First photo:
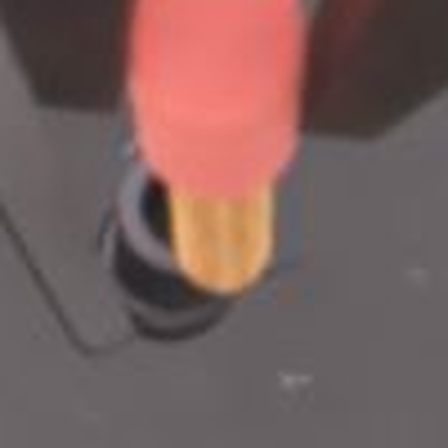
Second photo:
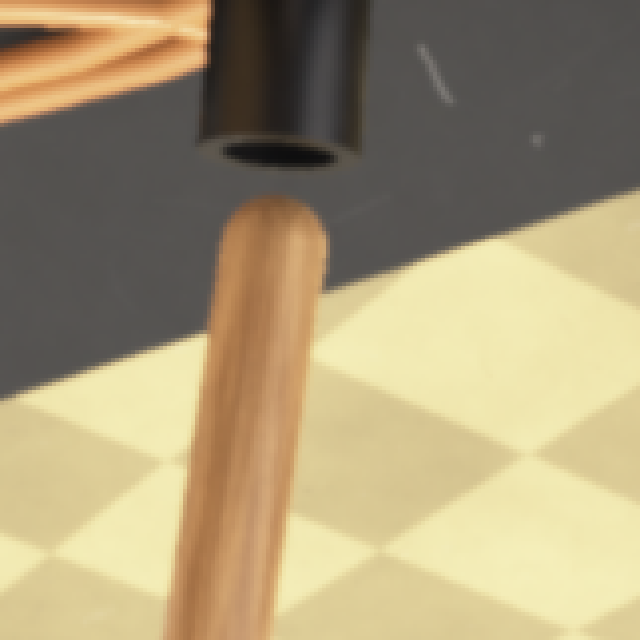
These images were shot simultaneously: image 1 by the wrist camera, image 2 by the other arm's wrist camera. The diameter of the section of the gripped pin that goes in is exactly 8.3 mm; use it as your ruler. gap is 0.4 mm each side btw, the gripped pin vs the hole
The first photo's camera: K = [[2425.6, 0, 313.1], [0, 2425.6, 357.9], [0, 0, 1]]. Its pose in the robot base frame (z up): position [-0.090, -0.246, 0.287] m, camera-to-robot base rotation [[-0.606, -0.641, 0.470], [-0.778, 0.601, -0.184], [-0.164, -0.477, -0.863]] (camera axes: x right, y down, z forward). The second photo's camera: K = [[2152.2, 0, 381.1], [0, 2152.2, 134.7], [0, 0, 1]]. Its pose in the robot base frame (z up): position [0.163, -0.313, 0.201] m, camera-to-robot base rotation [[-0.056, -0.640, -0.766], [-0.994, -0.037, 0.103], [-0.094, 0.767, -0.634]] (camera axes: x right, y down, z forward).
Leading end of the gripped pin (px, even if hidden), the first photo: (223, 255)
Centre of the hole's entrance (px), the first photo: (186, 206)
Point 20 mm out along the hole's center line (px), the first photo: (201, 157)
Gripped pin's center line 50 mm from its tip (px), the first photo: (217, 112)
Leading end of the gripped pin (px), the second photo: (281, 197)
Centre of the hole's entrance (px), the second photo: (279, 155)
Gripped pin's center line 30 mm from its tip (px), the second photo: (226, 576)
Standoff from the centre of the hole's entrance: 2.1 mm
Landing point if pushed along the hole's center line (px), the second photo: (282, 172)
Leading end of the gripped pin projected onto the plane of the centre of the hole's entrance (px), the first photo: (222, 260)
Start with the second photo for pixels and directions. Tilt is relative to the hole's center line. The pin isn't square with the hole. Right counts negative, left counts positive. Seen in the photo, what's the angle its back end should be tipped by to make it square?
-4°
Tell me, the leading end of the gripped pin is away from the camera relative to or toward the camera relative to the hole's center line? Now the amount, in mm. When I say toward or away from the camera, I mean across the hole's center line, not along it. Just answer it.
Away, 6.1 mm
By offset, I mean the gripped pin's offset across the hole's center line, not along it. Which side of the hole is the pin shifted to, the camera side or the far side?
The far side, 6.1 mm.
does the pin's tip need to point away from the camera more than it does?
no
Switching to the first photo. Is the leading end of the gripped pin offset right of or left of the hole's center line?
Right
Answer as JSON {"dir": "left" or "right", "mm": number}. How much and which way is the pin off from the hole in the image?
{"dir": "right", "mm": 3.4}
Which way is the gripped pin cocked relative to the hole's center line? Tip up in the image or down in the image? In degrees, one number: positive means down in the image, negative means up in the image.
1
